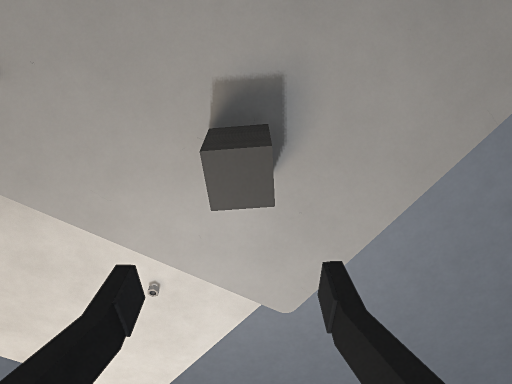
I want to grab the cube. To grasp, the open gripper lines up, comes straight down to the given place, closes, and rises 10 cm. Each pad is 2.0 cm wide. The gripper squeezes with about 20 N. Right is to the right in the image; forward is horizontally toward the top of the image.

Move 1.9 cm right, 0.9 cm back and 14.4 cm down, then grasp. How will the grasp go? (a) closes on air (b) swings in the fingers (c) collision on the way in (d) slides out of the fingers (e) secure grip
c

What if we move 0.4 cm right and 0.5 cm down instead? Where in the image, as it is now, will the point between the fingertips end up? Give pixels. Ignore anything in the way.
(240, 271)

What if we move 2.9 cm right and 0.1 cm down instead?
(299, 277)

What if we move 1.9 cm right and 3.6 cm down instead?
(269, 226)

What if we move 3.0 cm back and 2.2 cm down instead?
(235, 286)

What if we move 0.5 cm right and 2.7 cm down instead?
(244, 238)

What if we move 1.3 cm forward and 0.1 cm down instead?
(229, 255)

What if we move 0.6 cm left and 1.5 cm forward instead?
(213, 252)

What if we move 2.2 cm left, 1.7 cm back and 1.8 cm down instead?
(191, 276)
